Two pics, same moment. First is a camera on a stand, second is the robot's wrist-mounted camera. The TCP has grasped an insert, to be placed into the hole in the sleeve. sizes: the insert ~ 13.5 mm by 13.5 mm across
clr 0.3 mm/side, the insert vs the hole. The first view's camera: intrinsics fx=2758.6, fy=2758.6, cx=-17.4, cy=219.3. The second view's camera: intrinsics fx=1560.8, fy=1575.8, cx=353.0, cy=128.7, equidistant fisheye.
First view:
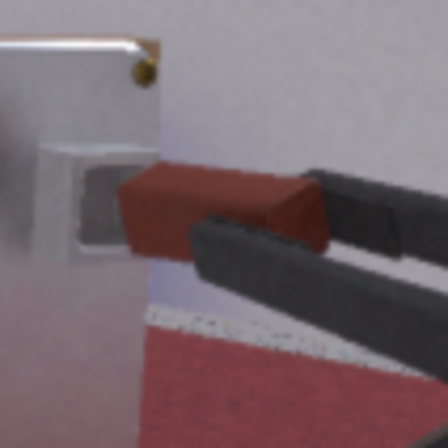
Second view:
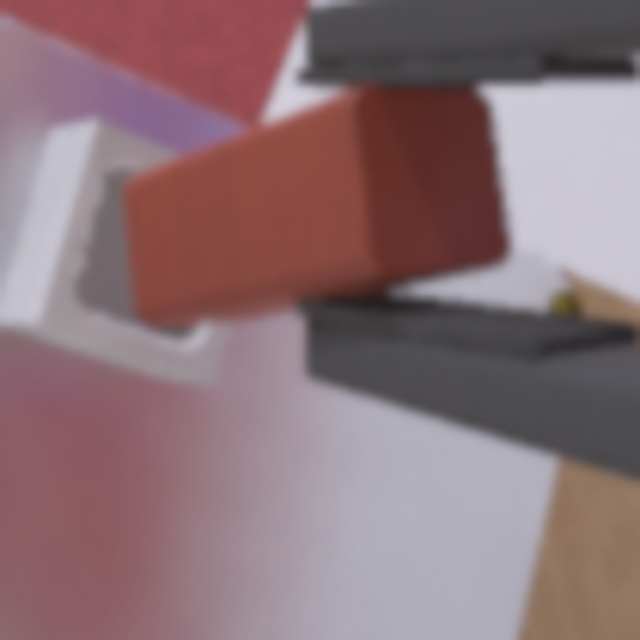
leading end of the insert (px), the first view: [147, 207]
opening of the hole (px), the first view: [113, 208]
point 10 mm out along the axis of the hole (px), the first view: [150, 216]
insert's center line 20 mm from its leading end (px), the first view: [233, 219]
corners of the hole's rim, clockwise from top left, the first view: [85, 169], [147, 167], [141, 245], [80, 249]
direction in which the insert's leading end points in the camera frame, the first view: [-0.68, -0.10, 0.72]
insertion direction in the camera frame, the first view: [-0.59, -0.15, 0.79]
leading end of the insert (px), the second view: [193, 249]
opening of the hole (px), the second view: [156, 255]
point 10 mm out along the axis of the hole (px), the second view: [211, 253]
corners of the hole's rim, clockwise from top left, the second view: [114, 158], [236, 208], [198, 348], [72, 304]
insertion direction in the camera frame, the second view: [-0.59, 0.08, 0.80]
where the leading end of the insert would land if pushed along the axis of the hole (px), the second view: [144, 250]
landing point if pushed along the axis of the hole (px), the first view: [114, 200]
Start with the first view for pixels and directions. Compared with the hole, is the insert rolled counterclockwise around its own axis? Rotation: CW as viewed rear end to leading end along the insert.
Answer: yes
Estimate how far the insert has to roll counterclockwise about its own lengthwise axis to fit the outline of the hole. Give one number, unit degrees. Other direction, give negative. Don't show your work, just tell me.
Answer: -21
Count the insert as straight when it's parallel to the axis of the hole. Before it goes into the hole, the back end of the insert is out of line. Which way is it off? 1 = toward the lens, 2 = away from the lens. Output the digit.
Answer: 2
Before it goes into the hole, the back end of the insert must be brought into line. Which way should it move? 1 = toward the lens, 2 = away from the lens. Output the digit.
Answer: 1
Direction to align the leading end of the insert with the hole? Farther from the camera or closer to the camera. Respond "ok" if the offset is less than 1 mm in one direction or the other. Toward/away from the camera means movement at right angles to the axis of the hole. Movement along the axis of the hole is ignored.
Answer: ok
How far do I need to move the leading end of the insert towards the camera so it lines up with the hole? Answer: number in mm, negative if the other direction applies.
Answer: -0.4
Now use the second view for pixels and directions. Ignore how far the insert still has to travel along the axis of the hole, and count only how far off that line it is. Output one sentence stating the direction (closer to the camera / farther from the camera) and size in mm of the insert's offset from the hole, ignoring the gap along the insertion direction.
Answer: The insert is 1.4 mm closer to the camera.
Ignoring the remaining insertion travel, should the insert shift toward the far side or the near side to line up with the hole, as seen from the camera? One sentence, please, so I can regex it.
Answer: It should shift toward the far side.
